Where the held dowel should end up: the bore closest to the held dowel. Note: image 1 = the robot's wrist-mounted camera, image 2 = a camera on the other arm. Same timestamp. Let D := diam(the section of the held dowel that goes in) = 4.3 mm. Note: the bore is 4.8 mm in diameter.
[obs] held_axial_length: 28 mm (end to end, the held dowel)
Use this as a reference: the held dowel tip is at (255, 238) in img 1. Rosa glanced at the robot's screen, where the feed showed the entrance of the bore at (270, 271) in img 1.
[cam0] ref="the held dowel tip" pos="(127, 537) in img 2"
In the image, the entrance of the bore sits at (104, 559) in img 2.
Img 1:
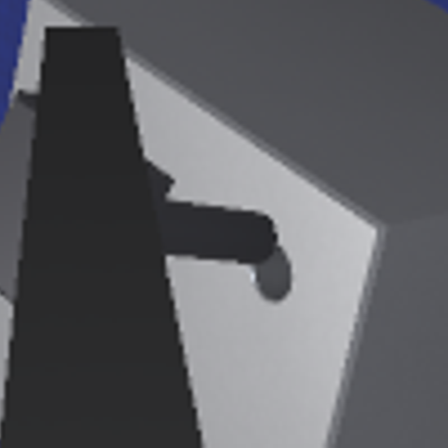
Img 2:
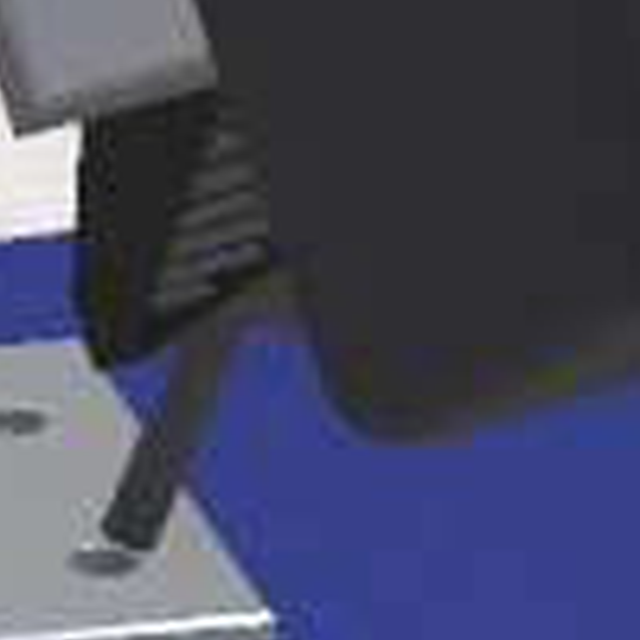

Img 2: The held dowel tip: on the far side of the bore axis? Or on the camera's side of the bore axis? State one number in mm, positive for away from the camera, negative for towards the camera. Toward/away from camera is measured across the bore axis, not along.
+2.4

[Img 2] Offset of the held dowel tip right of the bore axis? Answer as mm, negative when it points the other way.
+1.6

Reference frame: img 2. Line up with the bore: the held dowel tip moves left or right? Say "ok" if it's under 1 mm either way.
Left
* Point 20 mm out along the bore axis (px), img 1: (82, 314)
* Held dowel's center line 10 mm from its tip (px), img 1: (182, 229)
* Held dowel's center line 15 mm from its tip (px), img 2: (199, 367)
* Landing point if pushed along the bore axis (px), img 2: (127, 546)
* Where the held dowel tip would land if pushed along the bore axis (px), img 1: (262, 236)

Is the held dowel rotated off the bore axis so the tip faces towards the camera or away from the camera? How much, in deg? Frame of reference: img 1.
Away, 14 degrees

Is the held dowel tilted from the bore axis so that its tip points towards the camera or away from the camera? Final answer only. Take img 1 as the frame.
Away
